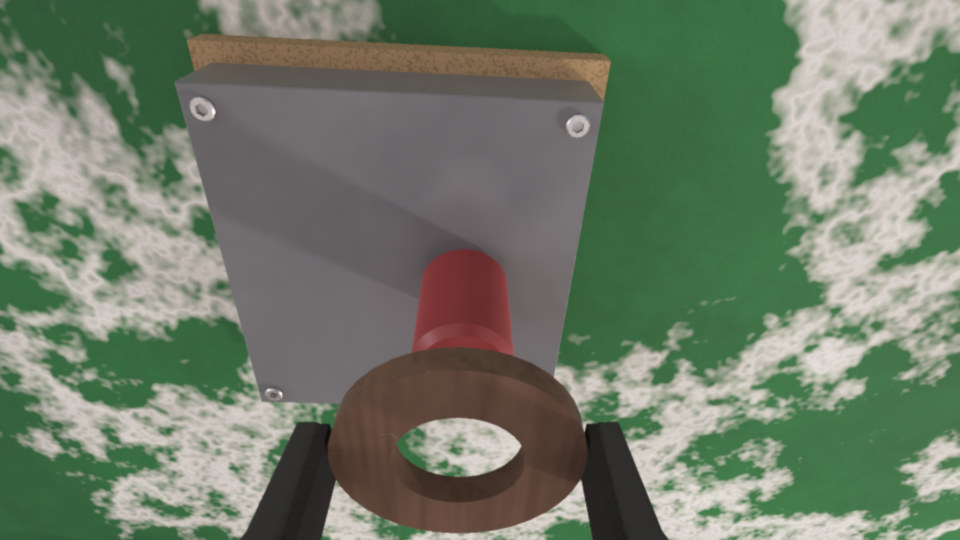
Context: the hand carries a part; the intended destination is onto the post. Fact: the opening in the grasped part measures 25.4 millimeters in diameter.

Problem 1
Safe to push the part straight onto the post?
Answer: Yes. It's lined up and straight, so slide it straight on.
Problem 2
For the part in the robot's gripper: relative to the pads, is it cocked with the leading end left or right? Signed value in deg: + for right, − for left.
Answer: 0
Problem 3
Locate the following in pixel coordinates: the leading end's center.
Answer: (459, 437)
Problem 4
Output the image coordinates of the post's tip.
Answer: (462, 369)
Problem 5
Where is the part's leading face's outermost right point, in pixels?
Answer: (580, 439)
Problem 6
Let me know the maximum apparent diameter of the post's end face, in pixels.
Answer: 87 px
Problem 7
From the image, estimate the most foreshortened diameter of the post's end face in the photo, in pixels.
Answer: 63 px
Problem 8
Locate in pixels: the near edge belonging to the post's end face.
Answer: (463, 336)
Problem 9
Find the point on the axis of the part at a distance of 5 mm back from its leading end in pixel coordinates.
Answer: (458, 459)
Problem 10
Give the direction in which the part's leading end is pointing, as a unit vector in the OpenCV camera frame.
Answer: [-0.01, -0.56, 0.83]
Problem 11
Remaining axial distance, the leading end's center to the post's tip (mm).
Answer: 18.7 mm
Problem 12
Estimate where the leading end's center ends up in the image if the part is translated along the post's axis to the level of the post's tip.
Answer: (461, 369)
